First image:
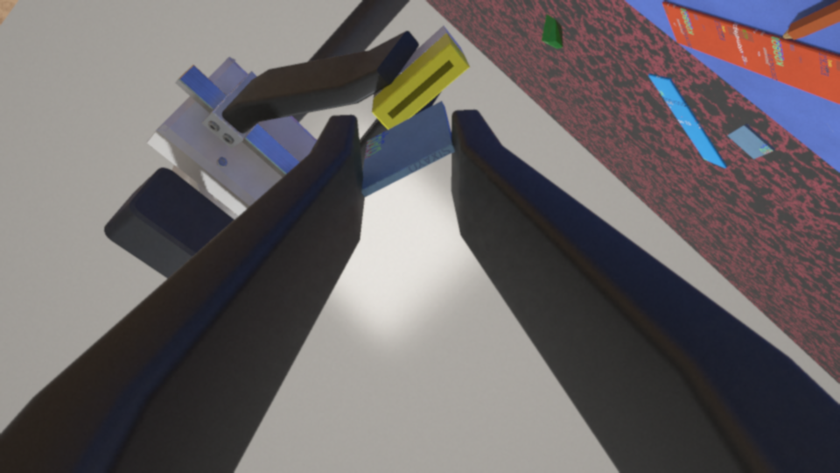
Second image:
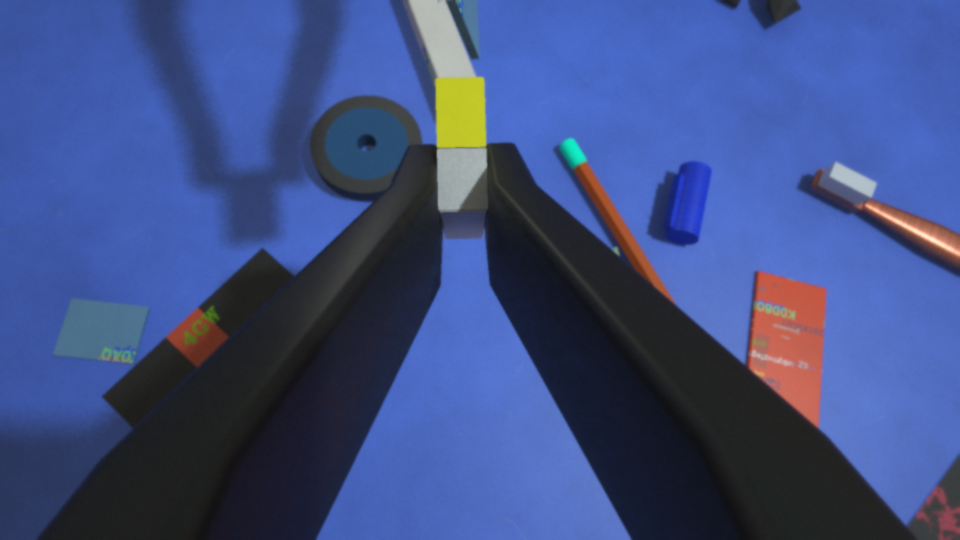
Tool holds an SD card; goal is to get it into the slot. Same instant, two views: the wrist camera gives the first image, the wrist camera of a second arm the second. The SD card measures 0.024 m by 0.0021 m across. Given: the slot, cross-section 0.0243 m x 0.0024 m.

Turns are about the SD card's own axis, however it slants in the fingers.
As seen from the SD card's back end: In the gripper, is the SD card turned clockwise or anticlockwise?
Anticlockwise
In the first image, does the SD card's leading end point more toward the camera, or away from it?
Away
